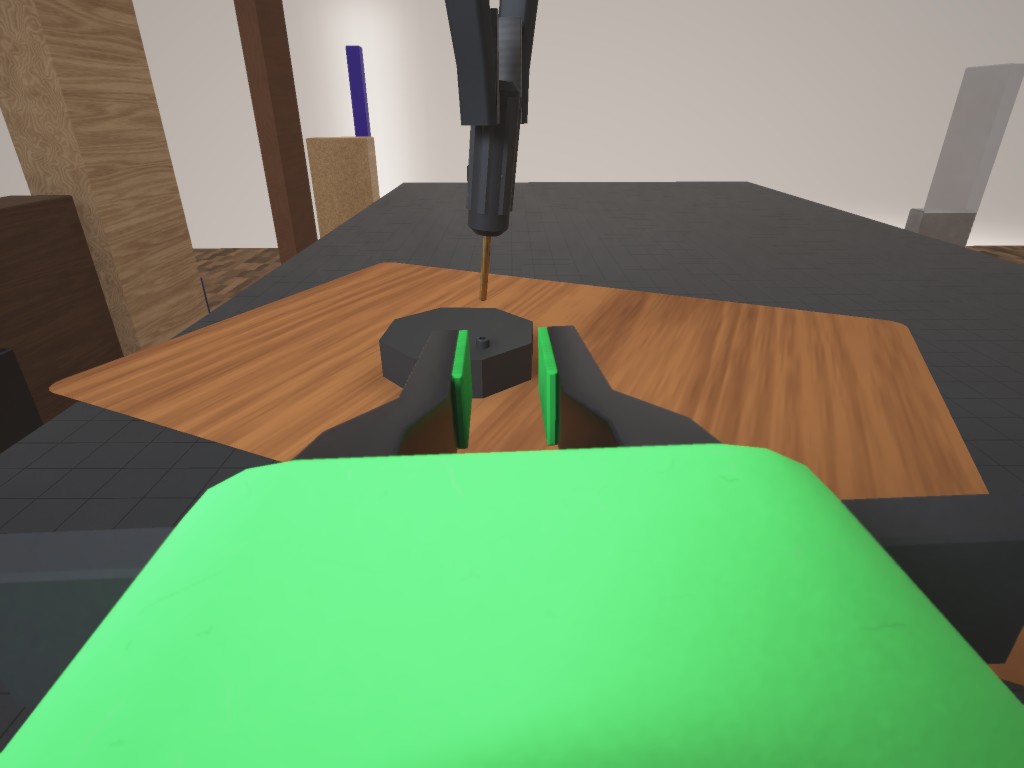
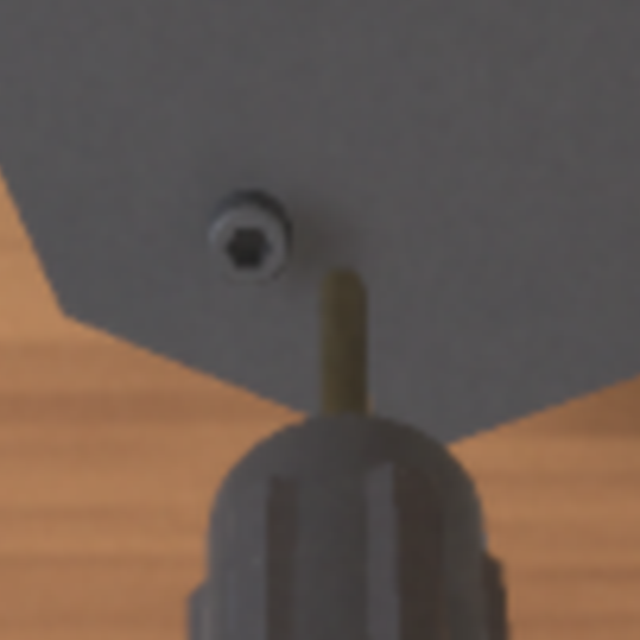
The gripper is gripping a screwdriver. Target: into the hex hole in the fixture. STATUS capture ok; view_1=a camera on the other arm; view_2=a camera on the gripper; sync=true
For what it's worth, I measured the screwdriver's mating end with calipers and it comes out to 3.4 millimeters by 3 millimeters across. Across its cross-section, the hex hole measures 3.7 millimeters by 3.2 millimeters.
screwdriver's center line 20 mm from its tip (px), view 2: x=344, y=426

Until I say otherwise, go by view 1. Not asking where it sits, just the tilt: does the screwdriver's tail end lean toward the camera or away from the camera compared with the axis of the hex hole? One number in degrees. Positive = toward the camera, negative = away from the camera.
4

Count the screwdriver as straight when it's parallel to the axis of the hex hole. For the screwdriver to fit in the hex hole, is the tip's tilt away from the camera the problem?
Yes
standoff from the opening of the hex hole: 0.0162 m
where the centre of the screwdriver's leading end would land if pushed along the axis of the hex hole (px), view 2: x=338, y=208
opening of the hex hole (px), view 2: x=248, y=248

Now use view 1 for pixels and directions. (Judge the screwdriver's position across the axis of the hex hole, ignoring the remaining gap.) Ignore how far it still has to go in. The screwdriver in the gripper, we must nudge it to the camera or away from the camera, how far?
To the camera, 7.5 mm.

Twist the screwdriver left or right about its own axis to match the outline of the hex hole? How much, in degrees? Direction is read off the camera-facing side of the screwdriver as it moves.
Hard to tell from this view: somewhere between 24 degrees left and 9 degrees right. A closer look or another angle would help.
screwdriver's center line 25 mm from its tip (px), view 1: x=486, y=246

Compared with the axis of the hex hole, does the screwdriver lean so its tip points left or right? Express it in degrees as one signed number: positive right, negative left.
-5

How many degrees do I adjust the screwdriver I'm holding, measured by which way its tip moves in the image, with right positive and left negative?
5°
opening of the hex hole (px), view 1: x=482, y=338
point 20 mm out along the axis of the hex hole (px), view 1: x=481, y=296
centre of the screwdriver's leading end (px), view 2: x=342, y=286
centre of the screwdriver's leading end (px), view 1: x=482, y=299
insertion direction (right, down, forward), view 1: [0.00, 0.90, 0.43]
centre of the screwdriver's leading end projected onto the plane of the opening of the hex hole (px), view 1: x=483, y=332

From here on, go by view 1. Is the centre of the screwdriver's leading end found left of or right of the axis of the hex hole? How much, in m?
right, 0.0004 m
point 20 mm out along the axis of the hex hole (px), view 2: x=248, y=348
